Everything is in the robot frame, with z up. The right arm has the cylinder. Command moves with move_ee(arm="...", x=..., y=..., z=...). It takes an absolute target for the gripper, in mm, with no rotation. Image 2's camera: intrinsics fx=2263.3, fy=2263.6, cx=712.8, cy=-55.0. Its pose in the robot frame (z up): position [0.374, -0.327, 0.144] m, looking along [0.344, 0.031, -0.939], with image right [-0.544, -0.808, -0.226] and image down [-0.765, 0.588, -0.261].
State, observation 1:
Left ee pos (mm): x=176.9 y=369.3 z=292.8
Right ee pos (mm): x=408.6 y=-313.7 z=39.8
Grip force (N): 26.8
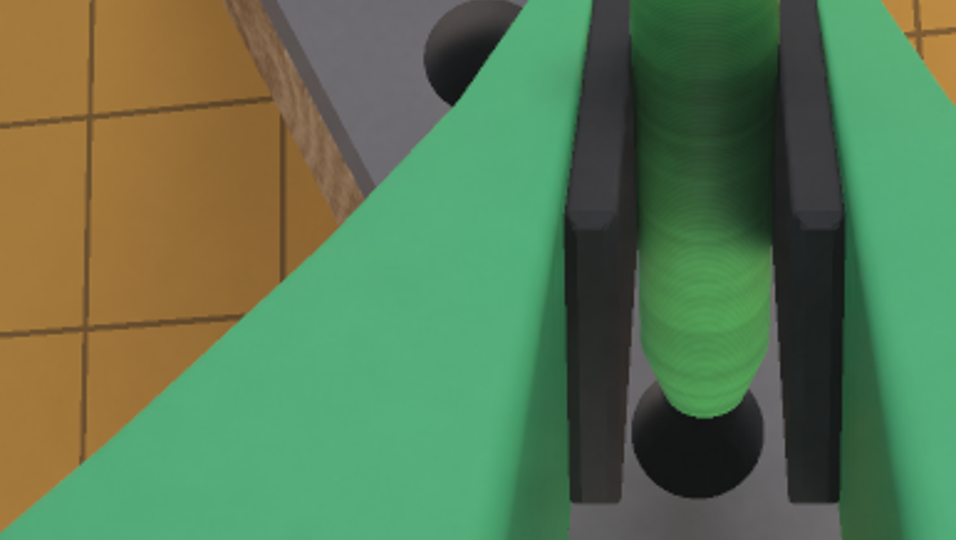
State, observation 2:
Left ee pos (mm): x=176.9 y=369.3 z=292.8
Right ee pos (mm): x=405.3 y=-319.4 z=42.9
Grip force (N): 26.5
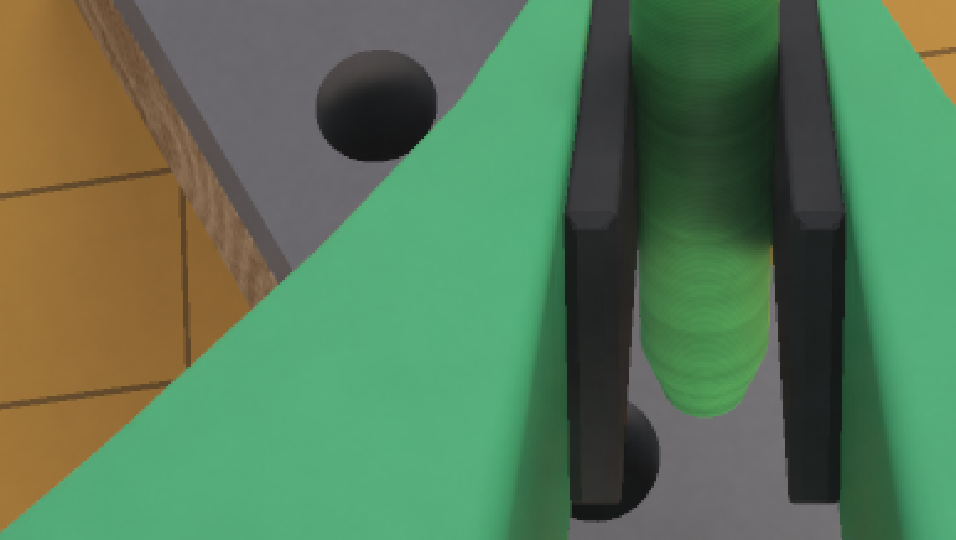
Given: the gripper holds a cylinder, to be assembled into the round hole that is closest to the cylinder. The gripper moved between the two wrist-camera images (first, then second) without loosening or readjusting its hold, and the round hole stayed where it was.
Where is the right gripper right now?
x=405.3 y=-319.4 z=42.9
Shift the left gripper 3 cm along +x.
move_ee(arm="left", x=206.9, y=369.3, z=292.8)
